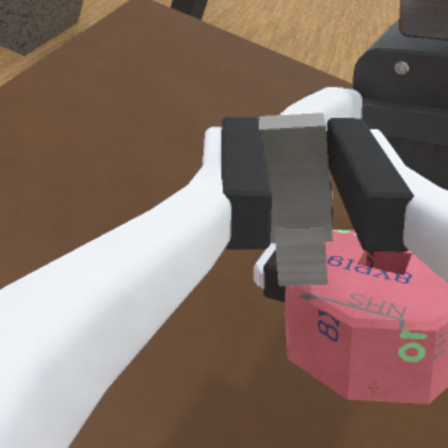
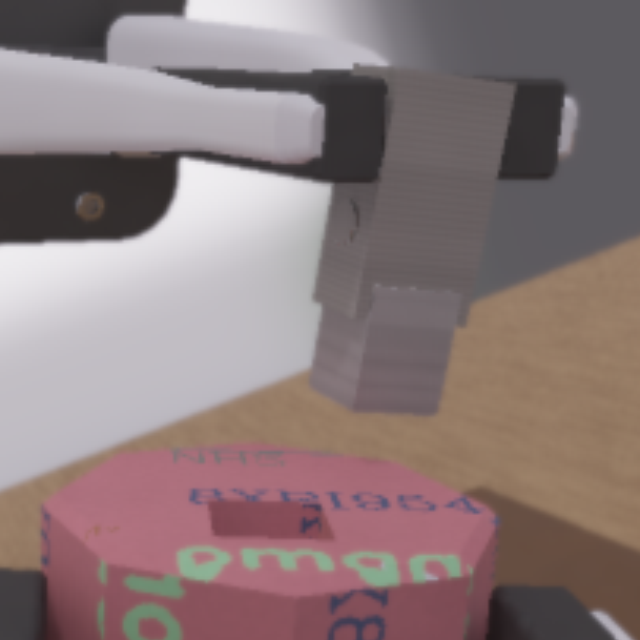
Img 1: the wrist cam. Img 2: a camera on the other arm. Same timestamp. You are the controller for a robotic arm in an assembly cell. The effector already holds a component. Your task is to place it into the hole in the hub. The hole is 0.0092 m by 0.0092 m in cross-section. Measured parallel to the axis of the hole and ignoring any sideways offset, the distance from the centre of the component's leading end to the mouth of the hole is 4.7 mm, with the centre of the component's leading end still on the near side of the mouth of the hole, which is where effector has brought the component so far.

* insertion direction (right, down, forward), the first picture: [0.00, 0.97, 0.26]
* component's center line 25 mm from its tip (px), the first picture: [293, 143]
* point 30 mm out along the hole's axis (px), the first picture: [396, 119]
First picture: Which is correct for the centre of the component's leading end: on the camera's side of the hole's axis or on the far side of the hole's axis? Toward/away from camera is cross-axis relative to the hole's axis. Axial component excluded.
camera's side
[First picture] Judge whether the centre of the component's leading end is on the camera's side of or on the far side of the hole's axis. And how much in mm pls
camera's side, 17.3 mm
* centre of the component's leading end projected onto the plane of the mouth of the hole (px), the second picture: [367, 452]
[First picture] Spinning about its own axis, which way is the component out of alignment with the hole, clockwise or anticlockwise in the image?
It's out anticlockwise.
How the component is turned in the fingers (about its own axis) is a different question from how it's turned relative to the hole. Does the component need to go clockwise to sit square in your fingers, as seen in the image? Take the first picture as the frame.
No
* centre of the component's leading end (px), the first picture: [302, 273]
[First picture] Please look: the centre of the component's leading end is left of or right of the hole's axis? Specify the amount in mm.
left, 15.2 mm
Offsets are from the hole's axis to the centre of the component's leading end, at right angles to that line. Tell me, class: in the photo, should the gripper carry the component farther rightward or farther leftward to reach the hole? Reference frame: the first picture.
It should carry it farther rightward.
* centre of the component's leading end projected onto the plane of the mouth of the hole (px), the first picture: [301, 296]
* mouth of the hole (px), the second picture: [268, 518]
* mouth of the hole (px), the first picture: [385, 258]
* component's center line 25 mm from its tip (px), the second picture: [424, 122]
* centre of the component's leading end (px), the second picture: [371, 402]
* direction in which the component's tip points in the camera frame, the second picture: [-0.13, 0.96, 0.26]
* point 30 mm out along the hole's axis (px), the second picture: [293, 125]
